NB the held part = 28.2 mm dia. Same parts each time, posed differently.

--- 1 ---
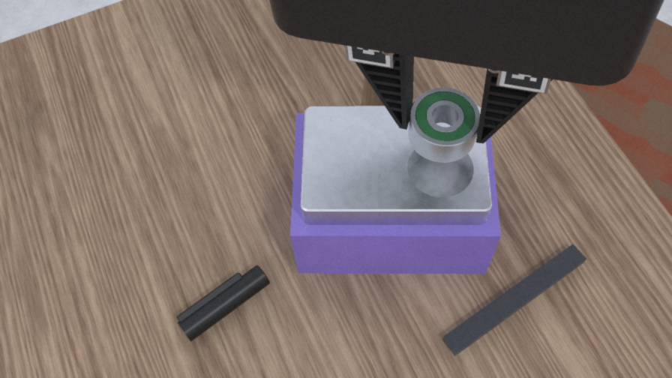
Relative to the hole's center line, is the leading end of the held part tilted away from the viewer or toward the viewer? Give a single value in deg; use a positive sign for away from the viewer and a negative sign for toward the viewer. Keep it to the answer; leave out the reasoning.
0

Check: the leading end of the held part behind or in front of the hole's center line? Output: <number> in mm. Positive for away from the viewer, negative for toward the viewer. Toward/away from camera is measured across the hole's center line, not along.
7

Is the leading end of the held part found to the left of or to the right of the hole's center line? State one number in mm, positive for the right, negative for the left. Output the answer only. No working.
-2
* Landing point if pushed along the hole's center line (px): x=438, y=154
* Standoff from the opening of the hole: 17 mm

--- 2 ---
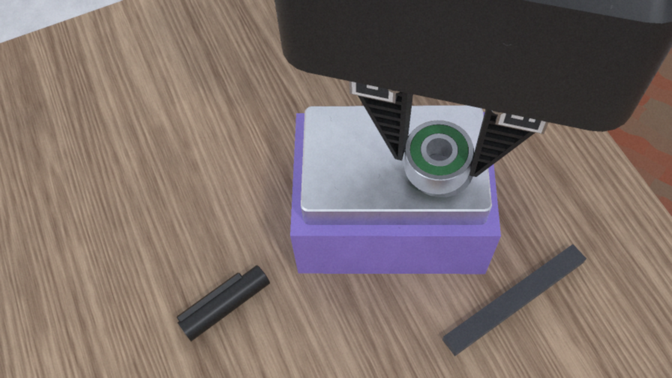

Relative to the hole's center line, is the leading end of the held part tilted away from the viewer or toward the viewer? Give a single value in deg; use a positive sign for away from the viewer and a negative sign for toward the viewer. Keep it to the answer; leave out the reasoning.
3

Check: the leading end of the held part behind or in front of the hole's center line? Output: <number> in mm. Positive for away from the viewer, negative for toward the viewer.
-2

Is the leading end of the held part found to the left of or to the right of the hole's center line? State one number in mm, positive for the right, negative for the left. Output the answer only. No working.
-2
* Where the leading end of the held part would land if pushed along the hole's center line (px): x=435, y=170
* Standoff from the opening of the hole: 6 mm

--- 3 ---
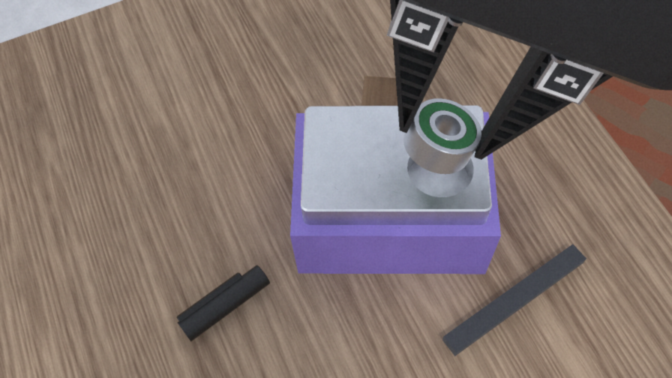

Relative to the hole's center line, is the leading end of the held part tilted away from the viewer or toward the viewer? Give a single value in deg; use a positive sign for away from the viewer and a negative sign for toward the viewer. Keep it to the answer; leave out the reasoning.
-11

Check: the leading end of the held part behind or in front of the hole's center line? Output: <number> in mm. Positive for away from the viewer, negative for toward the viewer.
-3

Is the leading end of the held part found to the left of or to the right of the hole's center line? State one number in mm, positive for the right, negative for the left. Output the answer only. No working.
-3
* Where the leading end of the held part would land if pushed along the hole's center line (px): x=432, y=173
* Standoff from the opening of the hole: 22 mm

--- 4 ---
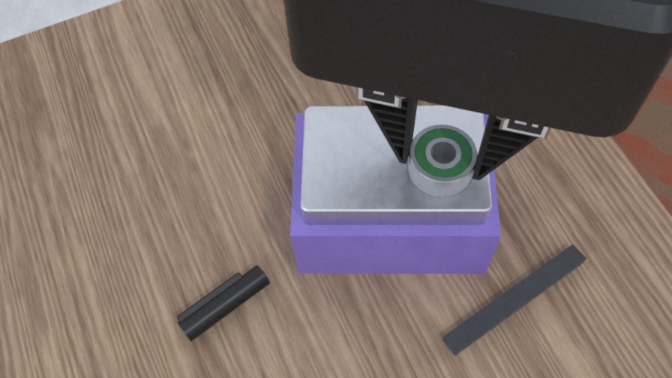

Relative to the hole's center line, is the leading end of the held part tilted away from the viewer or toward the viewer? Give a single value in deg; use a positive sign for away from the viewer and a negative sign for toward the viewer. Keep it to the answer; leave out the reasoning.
0

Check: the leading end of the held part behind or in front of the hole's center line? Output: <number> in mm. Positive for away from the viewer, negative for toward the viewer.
0

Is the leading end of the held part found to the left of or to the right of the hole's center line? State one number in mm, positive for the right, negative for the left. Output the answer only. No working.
0
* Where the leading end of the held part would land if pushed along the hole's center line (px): x=440, y=168
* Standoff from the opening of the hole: 0 mm

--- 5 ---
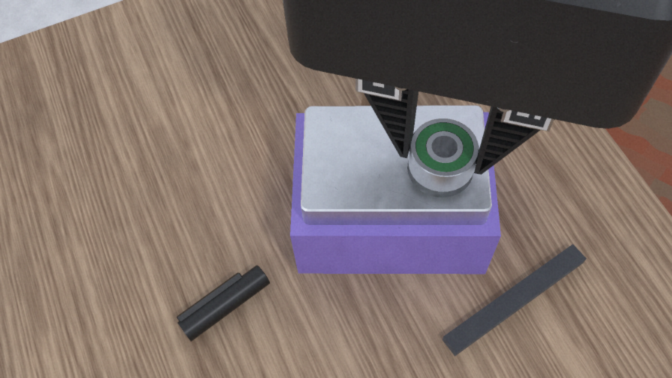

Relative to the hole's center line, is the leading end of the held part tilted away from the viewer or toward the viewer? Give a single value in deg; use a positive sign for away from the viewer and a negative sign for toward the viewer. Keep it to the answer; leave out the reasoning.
0

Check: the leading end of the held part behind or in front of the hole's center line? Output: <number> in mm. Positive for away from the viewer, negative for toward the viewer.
0

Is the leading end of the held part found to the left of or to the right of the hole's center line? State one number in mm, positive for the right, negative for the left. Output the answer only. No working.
0
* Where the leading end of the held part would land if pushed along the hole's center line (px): x=440, y=168
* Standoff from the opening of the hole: 5 mm
